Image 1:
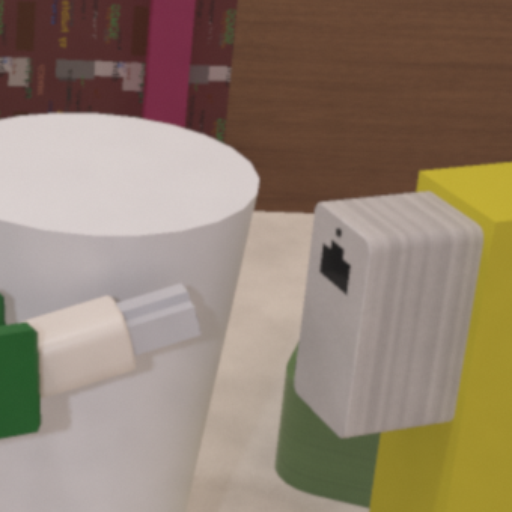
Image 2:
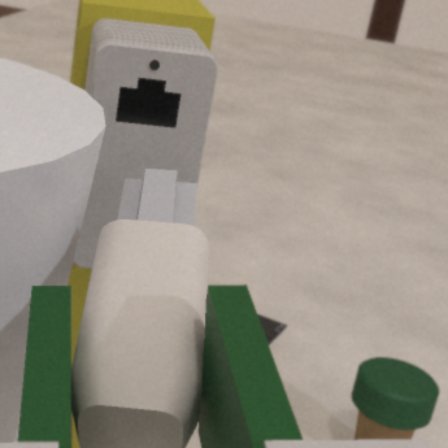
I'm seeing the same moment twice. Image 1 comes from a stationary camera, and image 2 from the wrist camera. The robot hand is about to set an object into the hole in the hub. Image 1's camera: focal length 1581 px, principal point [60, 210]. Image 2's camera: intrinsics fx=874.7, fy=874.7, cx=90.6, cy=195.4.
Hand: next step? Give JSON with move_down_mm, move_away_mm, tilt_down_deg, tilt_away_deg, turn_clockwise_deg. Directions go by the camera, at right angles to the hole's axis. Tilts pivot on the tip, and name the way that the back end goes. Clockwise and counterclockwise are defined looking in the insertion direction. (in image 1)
{"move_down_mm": -5.1, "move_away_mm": -2.7, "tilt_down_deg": -10, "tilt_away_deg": -14, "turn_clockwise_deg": 7}
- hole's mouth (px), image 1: [334, 268]
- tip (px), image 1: [190, 310]
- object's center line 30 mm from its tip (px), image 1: [54, 352]
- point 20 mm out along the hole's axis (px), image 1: [251, 278]
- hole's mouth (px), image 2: [148, 107]
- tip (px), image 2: [160, 196]
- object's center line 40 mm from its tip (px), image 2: [137, 380]
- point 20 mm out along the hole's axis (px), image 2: [157, 137]
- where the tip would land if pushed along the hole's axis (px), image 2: [144, 135]
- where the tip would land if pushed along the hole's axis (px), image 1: [331, 293]
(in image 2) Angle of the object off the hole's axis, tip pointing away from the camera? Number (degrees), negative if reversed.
-12
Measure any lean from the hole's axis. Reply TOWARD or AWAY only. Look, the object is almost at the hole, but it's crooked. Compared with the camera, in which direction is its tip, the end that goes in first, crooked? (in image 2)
TOWARD
